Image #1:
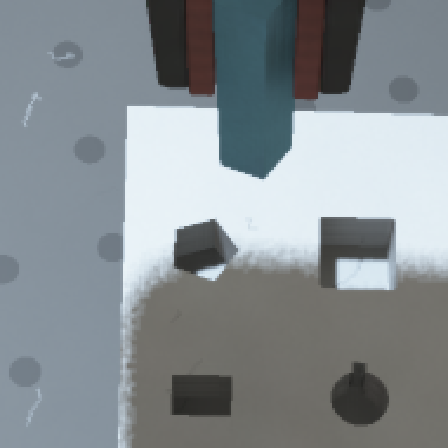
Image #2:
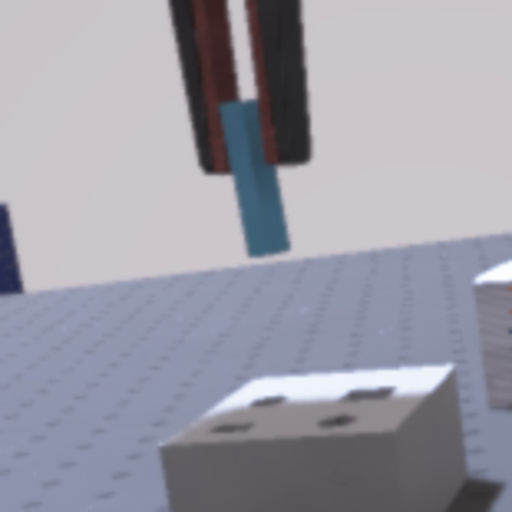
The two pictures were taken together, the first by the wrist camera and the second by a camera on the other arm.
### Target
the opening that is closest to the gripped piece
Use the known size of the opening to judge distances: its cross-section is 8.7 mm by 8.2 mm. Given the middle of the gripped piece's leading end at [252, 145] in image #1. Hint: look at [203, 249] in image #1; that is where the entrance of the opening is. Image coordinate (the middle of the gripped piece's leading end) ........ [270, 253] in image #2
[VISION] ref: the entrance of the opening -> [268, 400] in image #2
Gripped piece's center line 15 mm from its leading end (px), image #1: [252, 65]
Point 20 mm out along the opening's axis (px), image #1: [204, 169]
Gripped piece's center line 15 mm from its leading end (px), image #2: [255, 173]
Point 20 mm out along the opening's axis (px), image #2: [253, 298]
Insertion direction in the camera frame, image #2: [0.12, 0.97, 0.22]
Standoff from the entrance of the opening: 28.2 mm
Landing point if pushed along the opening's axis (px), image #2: [292, 400]
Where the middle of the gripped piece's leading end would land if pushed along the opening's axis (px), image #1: [244, 261]
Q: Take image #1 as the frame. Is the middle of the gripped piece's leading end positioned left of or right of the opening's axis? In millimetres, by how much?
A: 5.3 mm right
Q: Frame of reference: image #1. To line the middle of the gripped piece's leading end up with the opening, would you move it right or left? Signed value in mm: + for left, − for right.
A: 5.3
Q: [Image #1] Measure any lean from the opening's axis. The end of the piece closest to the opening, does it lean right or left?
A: It leans right.
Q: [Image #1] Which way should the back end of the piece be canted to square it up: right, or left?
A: It should be canted right.
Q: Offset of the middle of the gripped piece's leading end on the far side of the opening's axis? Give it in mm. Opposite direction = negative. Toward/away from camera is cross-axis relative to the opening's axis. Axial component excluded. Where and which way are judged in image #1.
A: -1.5
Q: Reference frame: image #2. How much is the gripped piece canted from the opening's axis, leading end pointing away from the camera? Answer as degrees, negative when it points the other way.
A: -1
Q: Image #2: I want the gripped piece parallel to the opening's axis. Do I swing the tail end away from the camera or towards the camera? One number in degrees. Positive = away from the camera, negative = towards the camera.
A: -1
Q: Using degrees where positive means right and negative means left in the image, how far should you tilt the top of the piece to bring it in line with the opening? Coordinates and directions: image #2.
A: 2°
